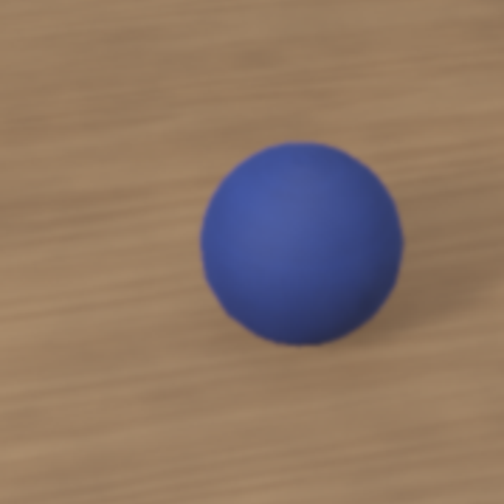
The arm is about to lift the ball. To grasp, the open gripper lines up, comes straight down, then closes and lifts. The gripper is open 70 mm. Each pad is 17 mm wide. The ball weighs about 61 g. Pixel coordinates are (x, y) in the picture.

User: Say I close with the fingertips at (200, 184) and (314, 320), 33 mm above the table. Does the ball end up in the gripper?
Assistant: Yes
